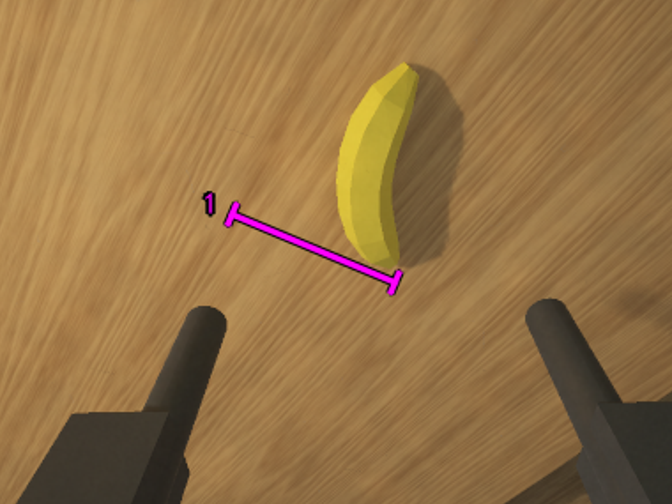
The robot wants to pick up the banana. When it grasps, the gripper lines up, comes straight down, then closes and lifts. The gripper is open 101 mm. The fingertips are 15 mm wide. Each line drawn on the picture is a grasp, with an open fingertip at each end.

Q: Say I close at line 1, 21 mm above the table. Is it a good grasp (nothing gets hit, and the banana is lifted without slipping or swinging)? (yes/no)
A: no
